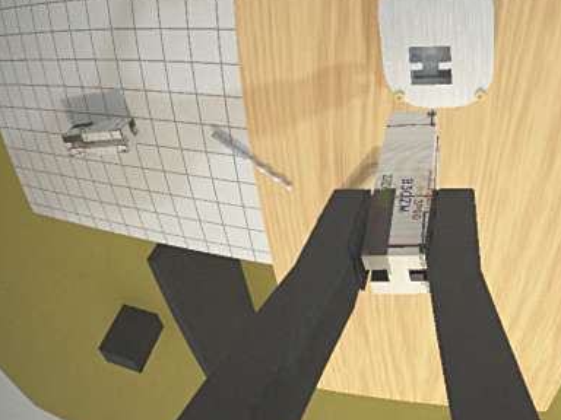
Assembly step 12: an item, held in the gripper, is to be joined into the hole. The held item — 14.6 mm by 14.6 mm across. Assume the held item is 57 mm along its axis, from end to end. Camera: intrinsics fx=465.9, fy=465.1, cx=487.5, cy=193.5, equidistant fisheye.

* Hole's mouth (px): (430, 66)
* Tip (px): (415, 130)
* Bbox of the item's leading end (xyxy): [389, 110, 439, 149]
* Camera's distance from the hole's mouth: 18.6 cm
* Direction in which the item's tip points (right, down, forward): [-0.05, -0.68, 0.73]
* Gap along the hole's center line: 44.3 mm
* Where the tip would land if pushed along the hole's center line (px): (430, 76)

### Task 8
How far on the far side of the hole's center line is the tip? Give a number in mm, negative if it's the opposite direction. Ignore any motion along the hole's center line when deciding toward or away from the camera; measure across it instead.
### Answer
4.4

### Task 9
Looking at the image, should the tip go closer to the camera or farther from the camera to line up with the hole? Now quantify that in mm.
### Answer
Closer, 4.4 mm

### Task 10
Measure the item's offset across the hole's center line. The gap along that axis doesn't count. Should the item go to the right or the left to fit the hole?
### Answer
It should go to the left.

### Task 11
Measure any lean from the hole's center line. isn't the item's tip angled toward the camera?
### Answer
yes

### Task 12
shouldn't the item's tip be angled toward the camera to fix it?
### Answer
no

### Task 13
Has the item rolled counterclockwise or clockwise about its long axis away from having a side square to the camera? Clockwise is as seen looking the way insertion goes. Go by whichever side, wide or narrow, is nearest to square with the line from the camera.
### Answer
Counterclockwise

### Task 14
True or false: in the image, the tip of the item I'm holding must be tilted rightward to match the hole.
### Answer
True

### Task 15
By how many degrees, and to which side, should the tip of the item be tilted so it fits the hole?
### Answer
4.6° to the right
